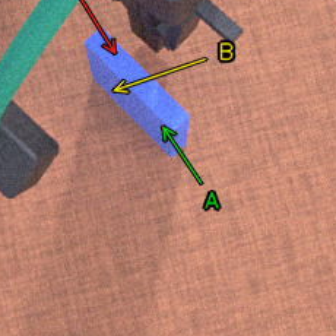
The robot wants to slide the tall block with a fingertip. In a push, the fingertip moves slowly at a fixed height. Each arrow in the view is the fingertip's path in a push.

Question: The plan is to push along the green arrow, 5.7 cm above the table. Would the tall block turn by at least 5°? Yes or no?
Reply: No
